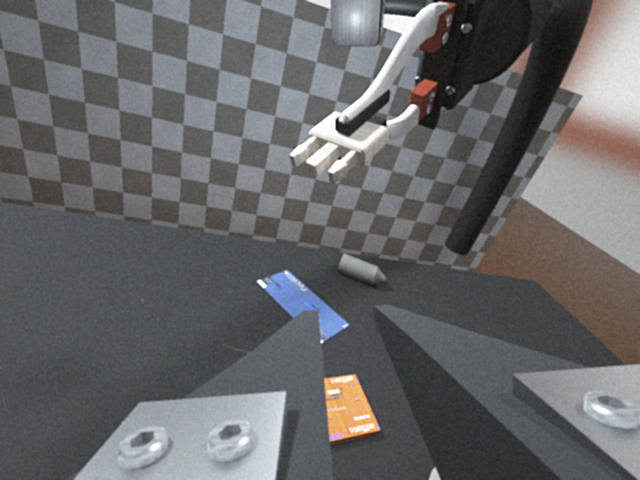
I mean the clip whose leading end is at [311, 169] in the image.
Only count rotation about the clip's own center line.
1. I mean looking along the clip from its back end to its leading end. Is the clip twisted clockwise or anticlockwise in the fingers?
clockwise
